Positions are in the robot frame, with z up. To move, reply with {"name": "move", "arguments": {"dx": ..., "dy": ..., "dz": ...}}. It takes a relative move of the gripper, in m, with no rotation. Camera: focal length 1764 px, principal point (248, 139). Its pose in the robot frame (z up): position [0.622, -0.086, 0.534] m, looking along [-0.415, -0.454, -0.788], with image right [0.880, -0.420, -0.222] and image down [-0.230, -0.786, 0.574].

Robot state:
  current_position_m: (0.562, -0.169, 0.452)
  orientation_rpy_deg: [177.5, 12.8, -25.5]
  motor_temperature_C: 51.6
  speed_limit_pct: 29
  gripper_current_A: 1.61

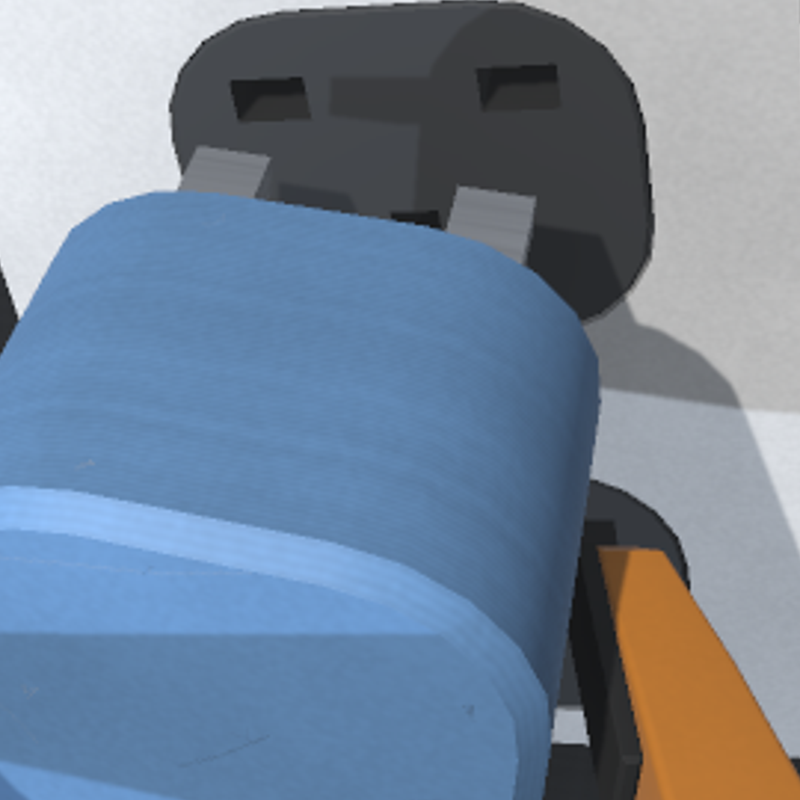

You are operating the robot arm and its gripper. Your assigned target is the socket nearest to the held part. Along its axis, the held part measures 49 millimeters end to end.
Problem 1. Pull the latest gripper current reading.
1.61 A
